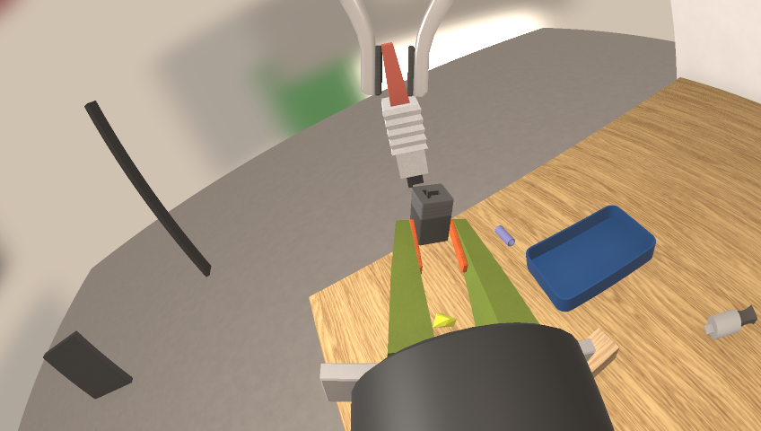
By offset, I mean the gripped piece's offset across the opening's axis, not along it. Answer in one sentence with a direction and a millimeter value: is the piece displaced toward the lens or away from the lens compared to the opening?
It is displaced 3.9 mm away from the lens.
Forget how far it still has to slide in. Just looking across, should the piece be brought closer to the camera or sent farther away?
closer
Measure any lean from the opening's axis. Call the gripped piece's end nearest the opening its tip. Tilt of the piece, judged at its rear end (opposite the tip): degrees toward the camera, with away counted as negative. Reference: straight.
4°
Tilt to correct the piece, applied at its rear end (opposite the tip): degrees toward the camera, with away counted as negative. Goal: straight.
-4°
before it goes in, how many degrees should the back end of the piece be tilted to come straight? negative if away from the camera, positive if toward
-4°
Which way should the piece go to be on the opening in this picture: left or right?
right
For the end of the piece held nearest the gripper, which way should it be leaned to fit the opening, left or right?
right
